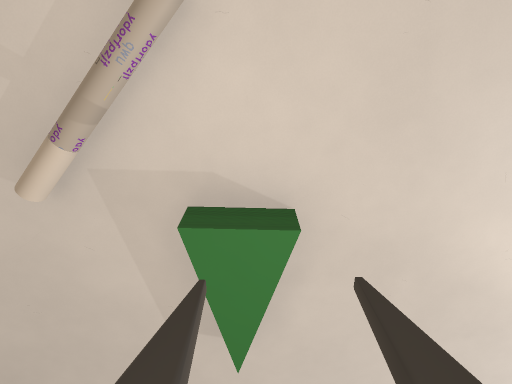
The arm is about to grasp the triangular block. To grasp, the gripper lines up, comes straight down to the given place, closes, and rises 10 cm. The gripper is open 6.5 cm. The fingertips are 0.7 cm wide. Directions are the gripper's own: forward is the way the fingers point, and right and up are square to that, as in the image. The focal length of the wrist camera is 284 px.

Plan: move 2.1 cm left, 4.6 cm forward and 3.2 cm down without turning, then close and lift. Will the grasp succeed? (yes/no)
yes

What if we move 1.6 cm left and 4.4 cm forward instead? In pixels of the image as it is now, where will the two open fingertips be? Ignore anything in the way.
(189, 233) and (301, 231)
